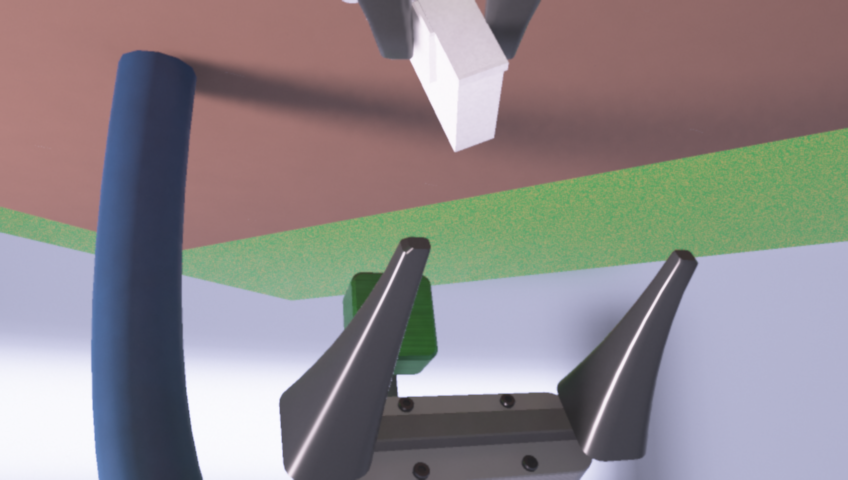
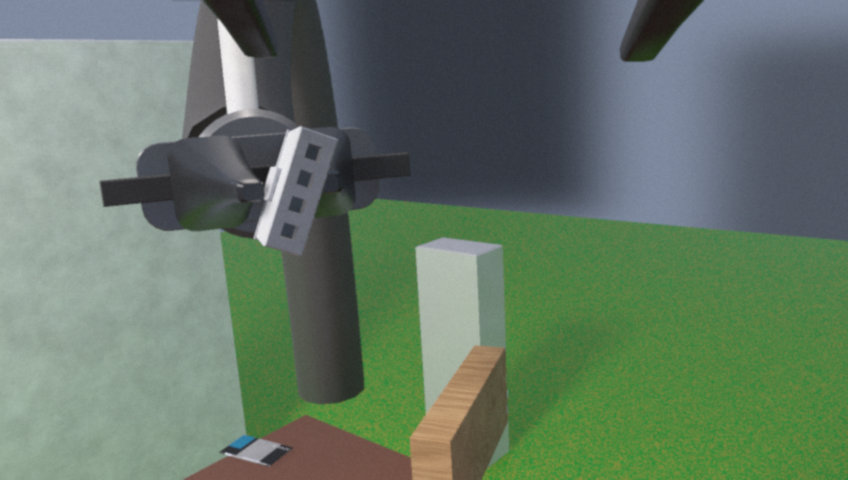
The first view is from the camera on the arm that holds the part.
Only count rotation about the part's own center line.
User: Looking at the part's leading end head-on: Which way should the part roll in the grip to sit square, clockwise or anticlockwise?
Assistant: Anticlockwise
